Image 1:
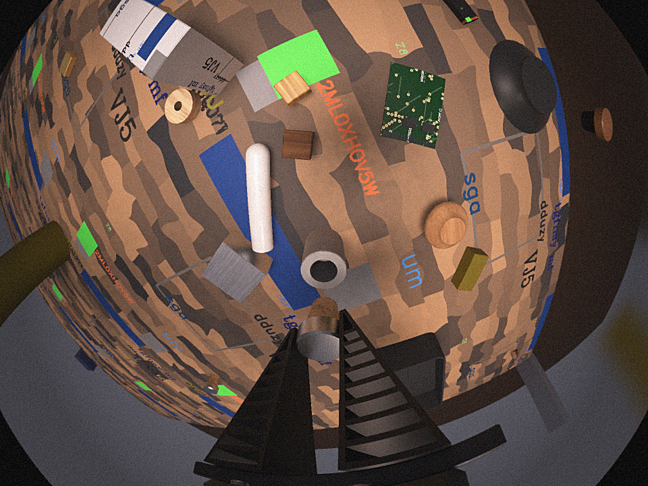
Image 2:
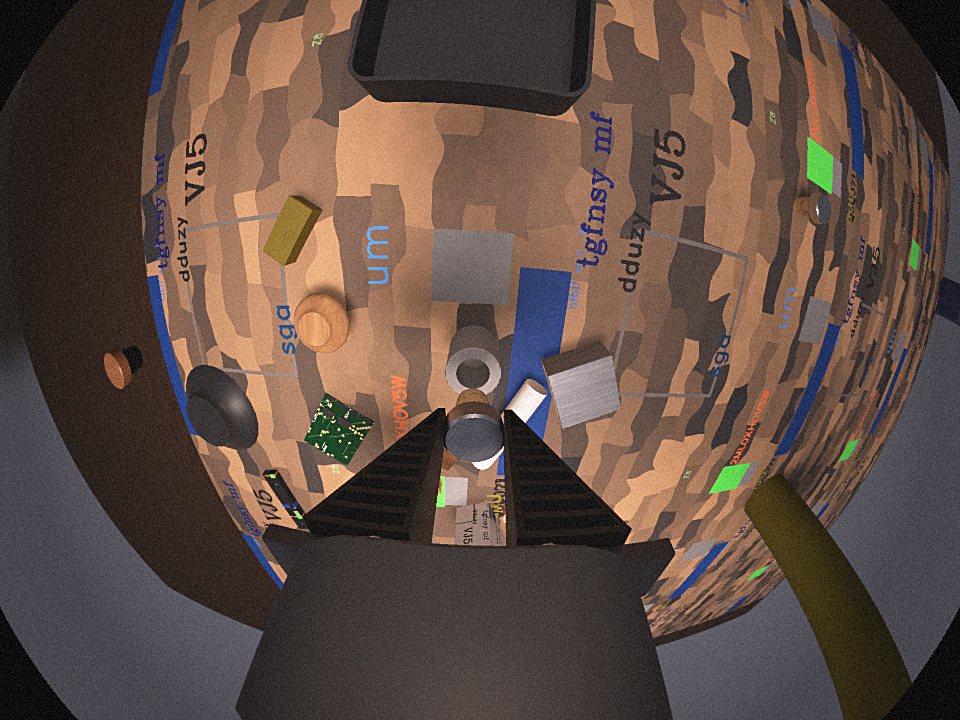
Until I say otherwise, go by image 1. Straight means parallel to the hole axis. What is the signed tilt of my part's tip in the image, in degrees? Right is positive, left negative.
2°

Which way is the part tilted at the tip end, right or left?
Right

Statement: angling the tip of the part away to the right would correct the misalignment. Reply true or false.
false

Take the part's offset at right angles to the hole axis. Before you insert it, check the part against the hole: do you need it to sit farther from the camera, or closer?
Closer

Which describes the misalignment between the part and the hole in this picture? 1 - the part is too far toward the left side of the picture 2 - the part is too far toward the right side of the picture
2

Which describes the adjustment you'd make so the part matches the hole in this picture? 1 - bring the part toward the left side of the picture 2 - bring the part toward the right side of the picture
1
